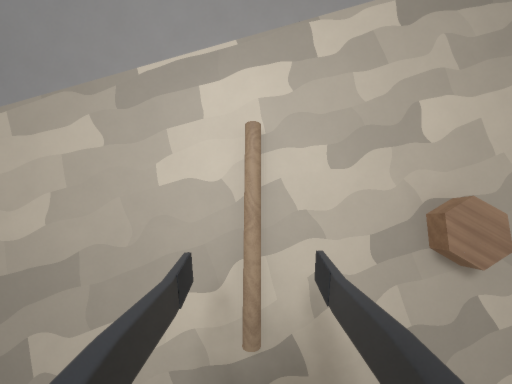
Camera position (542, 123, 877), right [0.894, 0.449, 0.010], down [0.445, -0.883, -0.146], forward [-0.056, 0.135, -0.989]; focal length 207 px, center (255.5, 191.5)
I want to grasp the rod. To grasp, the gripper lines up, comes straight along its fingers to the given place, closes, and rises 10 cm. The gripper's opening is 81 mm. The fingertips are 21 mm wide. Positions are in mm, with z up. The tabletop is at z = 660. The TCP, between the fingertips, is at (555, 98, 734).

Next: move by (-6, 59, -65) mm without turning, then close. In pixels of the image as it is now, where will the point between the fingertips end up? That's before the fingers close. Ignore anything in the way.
(274, 195)

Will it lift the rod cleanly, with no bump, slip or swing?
Yes.

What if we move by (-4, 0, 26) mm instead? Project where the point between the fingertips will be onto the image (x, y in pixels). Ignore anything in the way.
(247, 273)

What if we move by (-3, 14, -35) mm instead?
(257, 240)

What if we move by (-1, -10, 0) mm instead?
(246, 280)
